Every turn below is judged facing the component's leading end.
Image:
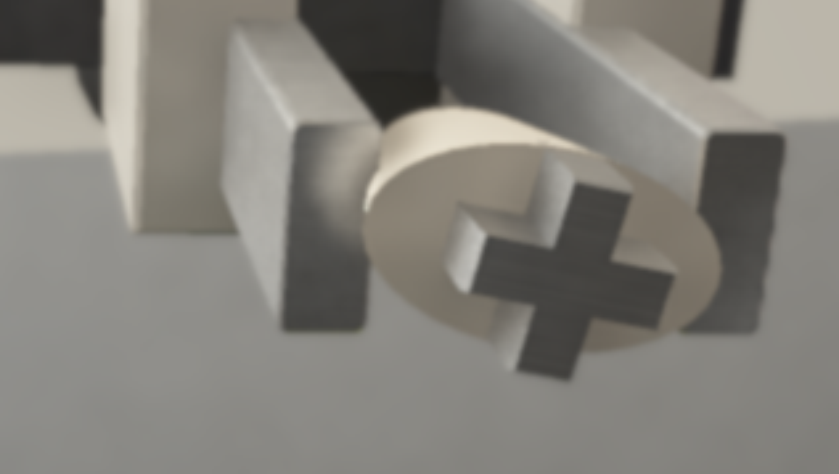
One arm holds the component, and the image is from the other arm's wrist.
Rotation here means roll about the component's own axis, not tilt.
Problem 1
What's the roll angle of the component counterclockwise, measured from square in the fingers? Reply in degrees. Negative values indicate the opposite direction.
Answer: -11.2
